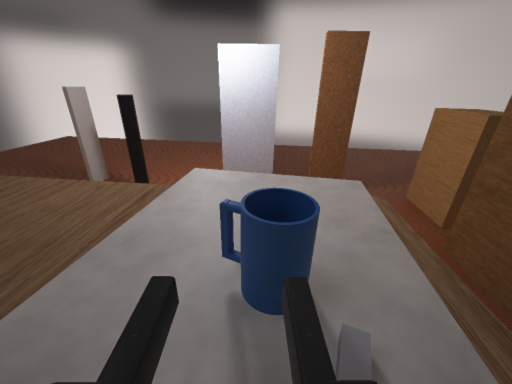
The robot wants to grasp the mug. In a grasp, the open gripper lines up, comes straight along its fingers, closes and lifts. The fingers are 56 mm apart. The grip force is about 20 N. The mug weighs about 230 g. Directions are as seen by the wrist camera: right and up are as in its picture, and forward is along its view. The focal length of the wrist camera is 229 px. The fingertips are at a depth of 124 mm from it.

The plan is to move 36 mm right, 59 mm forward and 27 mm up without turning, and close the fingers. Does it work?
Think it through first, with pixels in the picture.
Open fingertips: (248, 223) and (318, 224)
Their height above the table: 103 mm
Way in: clear.
The fingers overlap it by 3 mm from their tips.
They only catch its edge, so the first finger pushes it aside.
Answer: No

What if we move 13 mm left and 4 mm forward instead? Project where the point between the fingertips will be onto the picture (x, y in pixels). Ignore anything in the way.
(208, 285)

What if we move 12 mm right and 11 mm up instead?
(252, 267)

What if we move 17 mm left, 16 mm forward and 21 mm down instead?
(206, 311)

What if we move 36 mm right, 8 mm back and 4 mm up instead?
(299, 287)

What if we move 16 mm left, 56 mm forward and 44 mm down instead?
(218, 313)

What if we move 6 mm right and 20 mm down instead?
(241, 324)

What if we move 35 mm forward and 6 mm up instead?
(236, 258)
